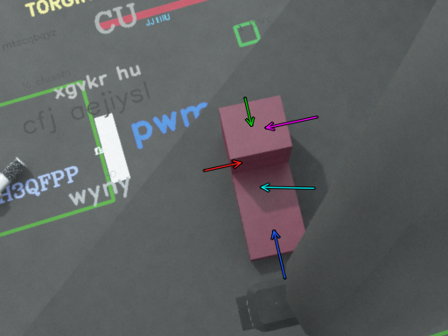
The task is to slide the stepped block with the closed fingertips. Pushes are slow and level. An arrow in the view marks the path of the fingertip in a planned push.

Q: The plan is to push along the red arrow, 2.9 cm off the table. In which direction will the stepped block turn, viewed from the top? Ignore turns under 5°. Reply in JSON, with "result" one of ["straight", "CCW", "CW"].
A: {"result": "straight"}
